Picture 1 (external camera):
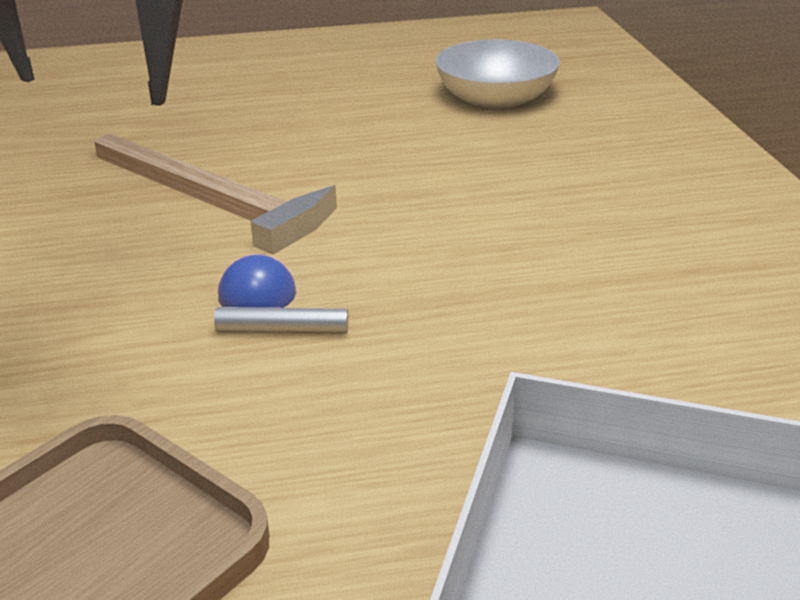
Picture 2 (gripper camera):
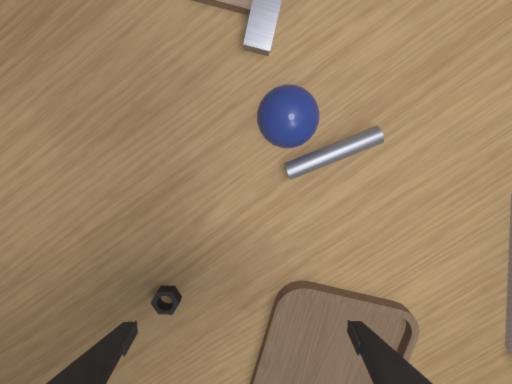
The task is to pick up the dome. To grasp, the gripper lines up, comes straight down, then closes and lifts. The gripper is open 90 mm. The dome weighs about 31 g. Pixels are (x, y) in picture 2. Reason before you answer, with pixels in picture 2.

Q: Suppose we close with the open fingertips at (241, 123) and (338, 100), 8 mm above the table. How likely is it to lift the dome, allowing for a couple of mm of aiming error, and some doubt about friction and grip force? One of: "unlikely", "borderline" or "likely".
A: Way in: clear.
The fingers overlap it by 21 mm from their tips.
Width at the pads: 55 mm
Once gripped, the pads press on it about 15° from head-on.
Weight: about 31 g
Center of mass: (289, 117), 4 mm horizontally from the middle of where it's gripped
The pads can hold that.
Answer: likely
